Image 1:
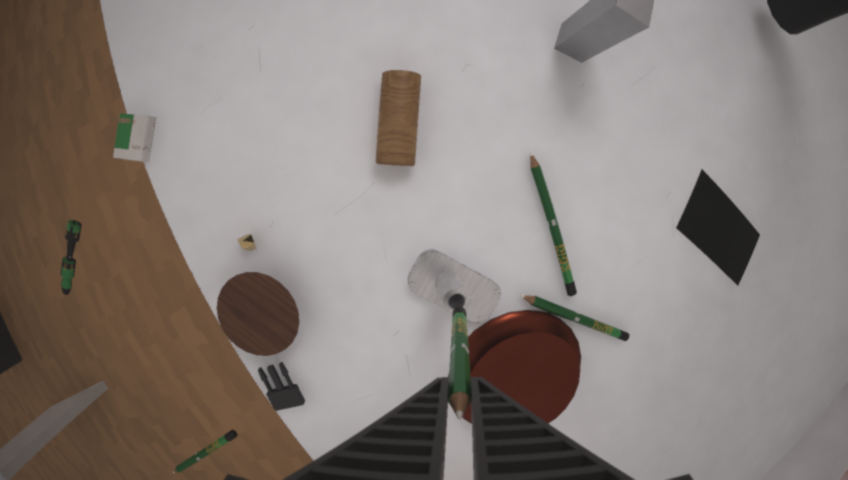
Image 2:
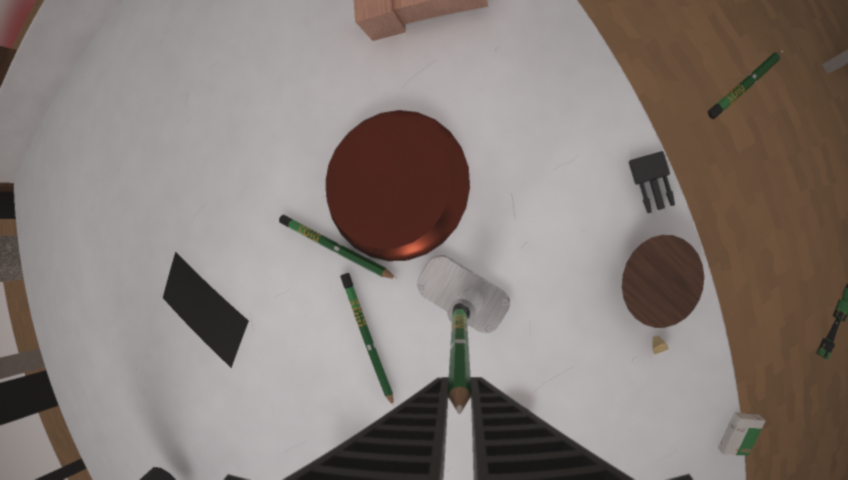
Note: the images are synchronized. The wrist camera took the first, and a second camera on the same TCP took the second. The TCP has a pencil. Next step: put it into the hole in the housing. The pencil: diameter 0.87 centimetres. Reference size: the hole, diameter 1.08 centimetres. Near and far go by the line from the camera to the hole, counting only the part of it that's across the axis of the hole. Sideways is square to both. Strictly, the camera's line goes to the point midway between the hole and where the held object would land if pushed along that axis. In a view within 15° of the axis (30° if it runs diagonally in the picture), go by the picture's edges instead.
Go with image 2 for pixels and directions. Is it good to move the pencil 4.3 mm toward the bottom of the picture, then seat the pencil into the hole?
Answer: Not yet. Tilt the pencil's back end 10 deg to the left and 4 deg toward the top of the picture, pivoting on its leading end. Then make that move, and guide it straight in.
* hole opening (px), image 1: (457, 302)
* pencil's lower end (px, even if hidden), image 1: (459, 312)
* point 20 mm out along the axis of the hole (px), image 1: (462, 312)
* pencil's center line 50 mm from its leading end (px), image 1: (459, 340)
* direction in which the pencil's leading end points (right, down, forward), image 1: [0.09, -0.10, 0.99]
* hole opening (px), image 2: (461, 313)
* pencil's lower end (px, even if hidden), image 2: (459, 309)
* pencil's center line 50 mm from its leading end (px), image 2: (459, 337)
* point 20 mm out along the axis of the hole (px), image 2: (456, 320)
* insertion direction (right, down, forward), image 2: [0.26, -0.04, 0.97]
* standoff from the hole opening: 7.8 mm
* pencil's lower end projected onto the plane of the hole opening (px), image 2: (461, 306)
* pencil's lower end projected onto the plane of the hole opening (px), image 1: (457, 308)
